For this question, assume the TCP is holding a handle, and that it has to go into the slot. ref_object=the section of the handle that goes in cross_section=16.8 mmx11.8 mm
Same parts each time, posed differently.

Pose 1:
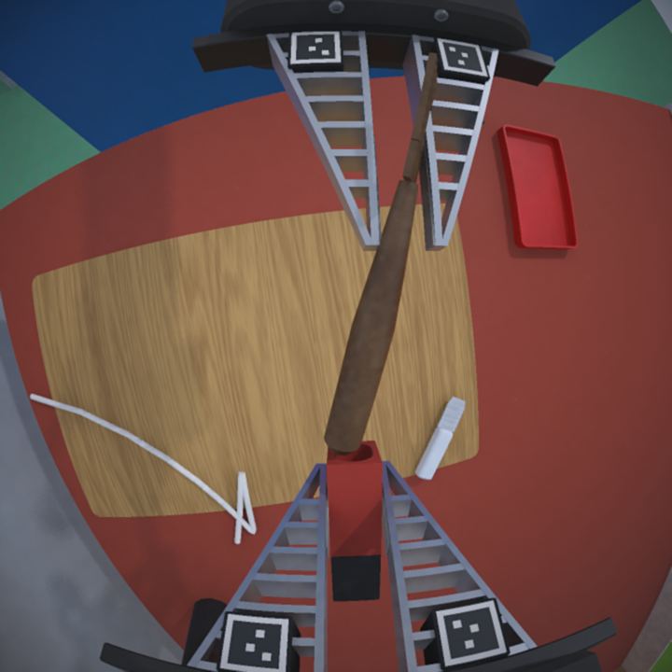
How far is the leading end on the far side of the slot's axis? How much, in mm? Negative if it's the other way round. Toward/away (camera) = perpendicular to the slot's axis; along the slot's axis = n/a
-2.2

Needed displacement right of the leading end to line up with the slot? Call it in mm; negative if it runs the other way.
3.9

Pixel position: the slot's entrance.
(352, 451)

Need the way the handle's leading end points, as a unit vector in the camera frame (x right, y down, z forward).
[-0.22, 0.93, 0.28]

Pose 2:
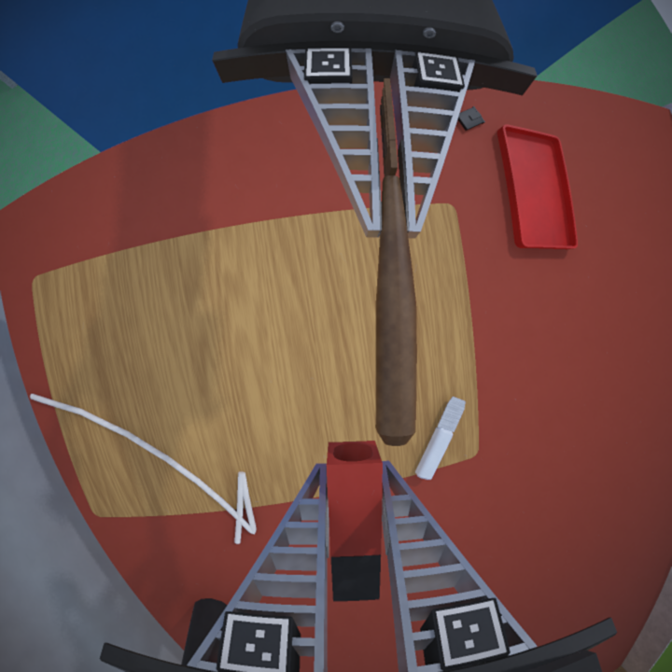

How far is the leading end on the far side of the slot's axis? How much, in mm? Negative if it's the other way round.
-7.8

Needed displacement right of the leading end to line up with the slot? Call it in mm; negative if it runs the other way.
-13.6

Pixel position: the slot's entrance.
(352, 451)

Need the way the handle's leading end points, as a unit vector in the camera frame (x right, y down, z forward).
[0.00, 1.00, -0.01]

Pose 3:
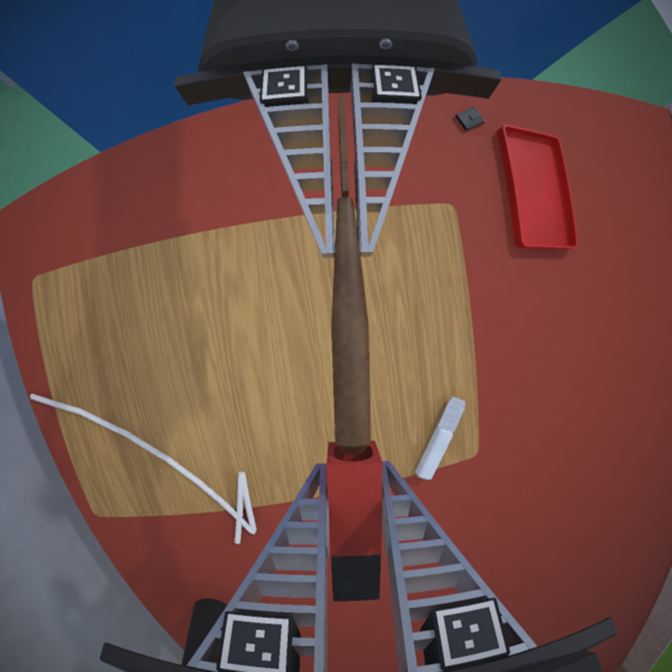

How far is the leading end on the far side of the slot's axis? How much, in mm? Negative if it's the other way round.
0.0

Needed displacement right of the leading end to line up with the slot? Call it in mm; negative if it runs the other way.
0.0

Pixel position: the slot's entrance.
(352, 451)

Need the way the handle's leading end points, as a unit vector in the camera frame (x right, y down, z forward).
[0.03, 1.00, 0.03]

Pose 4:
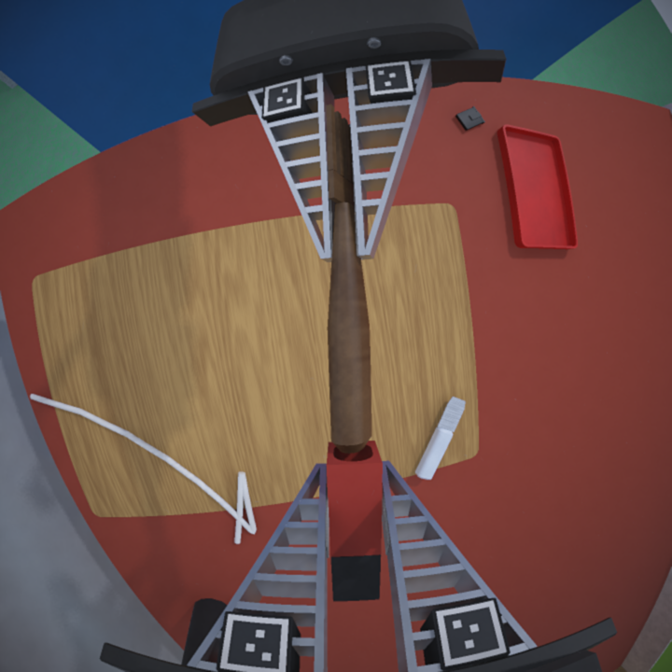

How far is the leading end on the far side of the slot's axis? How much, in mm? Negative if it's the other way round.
3.0

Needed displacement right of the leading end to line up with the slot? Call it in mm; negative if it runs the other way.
0.3

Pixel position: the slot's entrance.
(352, 451)

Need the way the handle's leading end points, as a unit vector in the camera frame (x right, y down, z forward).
[0.03, 1.00, 0.03]

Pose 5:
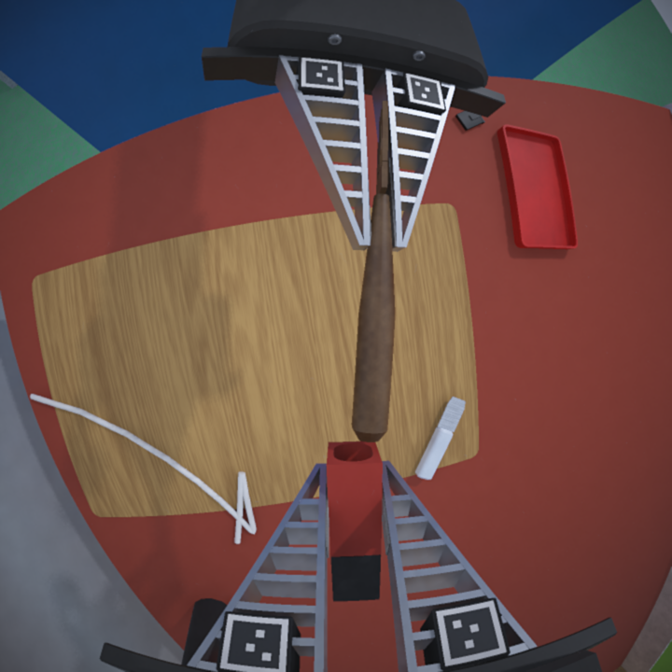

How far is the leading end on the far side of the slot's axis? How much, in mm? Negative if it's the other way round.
1.6

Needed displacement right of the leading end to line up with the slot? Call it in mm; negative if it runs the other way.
-5.3

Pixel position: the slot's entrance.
(352, 451)

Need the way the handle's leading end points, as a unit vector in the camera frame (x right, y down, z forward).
[-0.06, 1.00, -0.02]
